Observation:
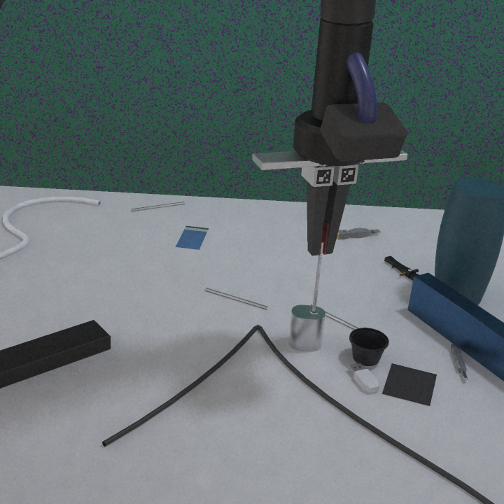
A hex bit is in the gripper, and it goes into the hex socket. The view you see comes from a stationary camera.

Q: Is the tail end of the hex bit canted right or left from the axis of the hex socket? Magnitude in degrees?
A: 0 deg
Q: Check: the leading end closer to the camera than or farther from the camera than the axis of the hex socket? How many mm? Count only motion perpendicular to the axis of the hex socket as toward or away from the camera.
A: closer, 3 mm
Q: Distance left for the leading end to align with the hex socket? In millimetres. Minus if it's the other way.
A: 0
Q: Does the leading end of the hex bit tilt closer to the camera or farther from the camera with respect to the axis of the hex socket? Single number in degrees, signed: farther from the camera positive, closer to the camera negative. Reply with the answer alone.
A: 1
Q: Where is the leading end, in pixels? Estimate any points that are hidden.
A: (313, 310)
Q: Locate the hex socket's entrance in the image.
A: (314, 311)
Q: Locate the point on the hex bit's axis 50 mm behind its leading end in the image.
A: (319, 262)
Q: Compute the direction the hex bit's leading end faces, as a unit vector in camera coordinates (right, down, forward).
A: [-0.06, 0.88, 0.48]
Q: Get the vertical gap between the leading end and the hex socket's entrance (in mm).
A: 2 mm
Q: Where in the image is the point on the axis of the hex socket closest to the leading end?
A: (314, 309)
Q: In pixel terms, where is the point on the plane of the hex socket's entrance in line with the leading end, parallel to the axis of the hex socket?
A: (313, 313)
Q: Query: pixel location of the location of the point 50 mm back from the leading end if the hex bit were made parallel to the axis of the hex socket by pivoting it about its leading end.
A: (319, 262)
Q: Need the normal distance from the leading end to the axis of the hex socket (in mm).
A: 3 mm
